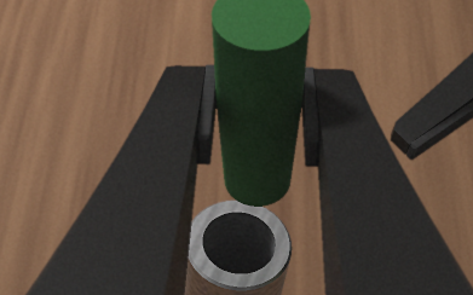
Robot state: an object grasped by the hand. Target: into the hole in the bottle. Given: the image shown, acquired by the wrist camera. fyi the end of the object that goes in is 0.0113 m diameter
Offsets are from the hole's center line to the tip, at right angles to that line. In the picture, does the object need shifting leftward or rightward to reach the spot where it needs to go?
It needs shifting leftward.
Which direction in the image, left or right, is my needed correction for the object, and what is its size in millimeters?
Left, 1 mm
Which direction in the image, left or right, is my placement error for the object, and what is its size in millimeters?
Right, 1 mm
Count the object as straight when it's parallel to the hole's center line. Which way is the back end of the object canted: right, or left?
It's canted left.
